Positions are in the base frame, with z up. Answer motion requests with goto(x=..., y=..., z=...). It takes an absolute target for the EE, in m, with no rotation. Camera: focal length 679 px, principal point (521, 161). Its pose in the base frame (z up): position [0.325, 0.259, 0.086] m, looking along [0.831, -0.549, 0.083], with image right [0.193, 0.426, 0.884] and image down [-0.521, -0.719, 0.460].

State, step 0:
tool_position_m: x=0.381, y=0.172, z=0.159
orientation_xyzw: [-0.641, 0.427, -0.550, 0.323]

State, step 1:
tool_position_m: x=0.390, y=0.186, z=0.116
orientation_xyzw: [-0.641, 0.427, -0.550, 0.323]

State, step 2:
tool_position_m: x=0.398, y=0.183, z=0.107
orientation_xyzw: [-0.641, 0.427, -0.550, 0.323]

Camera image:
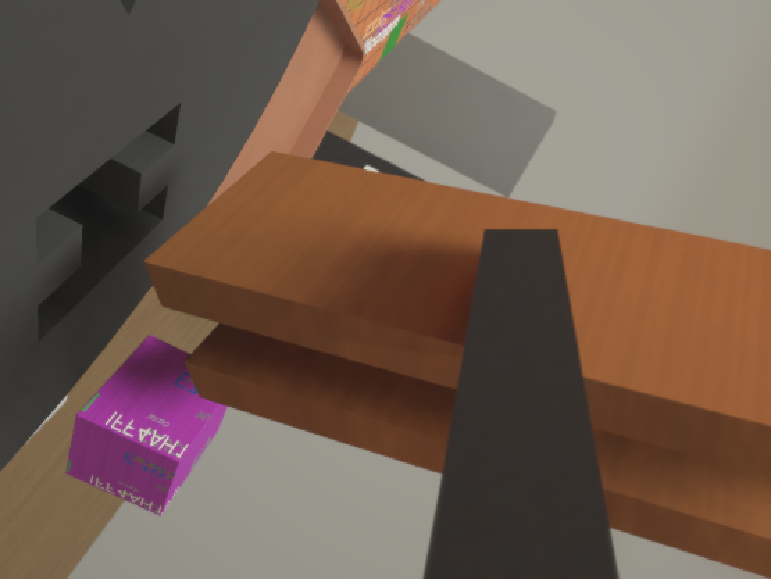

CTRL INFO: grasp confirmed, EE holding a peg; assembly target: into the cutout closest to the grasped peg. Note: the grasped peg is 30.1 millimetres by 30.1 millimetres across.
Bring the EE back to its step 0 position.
goto(x=0.381, y=0.172, z=0.159)

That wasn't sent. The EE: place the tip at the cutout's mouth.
goto(x=0.397, y=0.183, z=0.086)

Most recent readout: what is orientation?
[-0.641, 0.427, -0.550, 0.323]

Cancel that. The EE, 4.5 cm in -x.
goto(x=0.353, y=0.183, z=0.107)
